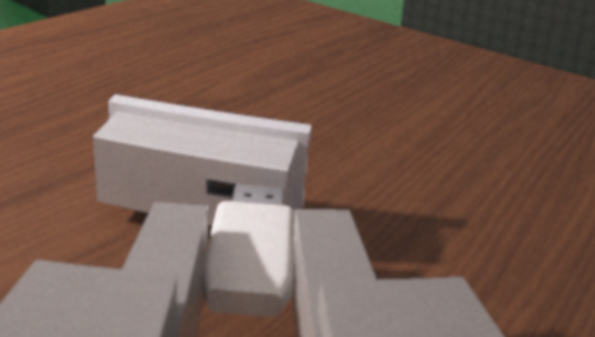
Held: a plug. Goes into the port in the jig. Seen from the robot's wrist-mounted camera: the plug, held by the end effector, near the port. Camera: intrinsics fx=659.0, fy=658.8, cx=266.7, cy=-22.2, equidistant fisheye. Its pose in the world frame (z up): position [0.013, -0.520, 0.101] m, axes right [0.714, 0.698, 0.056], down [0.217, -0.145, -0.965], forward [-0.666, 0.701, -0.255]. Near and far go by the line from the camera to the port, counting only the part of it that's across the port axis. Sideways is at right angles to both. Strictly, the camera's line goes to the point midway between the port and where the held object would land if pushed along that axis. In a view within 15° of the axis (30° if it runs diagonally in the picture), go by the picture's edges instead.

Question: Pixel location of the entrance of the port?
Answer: (228, 190)

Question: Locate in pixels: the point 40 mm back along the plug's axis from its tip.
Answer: (246, 285)

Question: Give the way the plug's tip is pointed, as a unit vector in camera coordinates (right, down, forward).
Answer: [0.05, -0.17, 0.98]

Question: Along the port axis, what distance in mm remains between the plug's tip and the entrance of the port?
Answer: 3.7 mm

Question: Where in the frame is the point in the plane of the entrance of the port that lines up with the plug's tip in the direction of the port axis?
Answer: (262, 185)

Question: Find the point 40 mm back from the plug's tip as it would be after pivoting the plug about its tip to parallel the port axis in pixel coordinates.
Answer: (217, 293)

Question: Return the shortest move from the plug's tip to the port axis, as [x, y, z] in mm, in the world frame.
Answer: [-7.5, -4.8, -3.3]

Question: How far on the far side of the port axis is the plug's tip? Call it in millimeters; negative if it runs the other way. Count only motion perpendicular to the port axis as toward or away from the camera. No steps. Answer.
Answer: -5.8

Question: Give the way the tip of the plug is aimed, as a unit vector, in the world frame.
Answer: [-0.65, 0.75, -0.09]

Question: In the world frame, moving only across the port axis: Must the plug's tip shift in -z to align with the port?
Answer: yes

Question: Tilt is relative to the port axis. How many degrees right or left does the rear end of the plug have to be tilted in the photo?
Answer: 6.5° left.

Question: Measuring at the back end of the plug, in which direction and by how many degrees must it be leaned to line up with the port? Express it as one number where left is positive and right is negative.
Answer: +6.5°

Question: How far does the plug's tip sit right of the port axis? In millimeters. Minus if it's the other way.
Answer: 7.5

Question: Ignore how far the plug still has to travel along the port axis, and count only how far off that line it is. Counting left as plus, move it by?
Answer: 7.5 mm

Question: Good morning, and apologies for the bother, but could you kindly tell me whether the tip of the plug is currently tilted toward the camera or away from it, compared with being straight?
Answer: Away

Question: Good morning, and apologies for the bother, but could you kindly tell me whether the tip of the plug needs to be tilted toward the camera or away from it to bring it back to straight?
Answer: Toward

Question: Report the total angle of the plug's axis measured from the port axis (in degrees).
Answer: 9.8°
